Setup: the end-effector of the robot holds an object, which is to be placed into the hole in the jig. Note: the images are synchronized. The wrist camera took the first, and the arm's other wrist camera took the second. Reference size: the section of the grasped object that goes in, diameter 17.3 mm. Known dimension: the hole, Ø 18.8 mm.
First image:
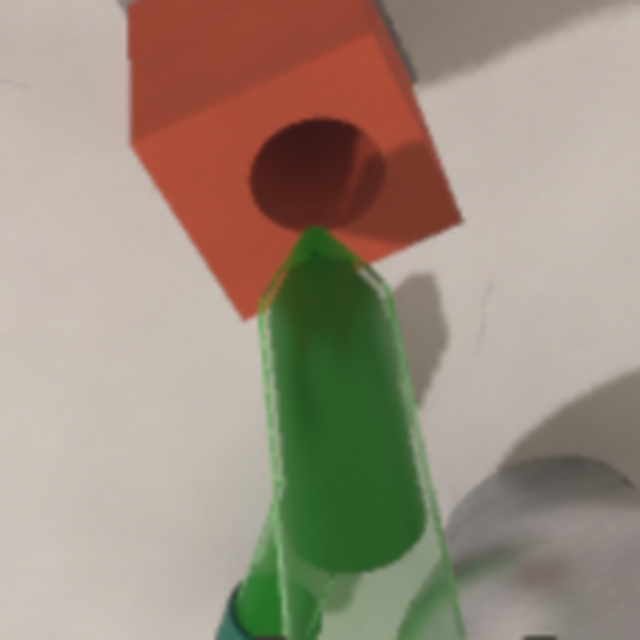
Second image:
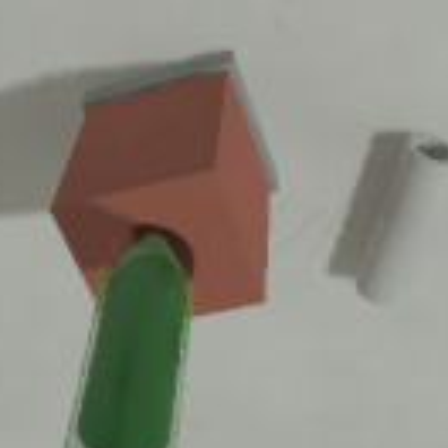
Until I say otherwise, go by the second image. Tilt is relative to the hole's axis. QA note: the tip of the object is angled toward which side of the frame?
Left
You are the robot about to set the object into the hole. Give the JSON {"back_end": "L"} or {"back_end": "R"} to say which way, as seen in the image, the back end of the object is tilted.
{"back_end": "R"}
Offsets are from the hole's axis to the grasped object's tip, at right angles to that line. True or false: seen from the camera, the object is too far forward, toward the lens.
True
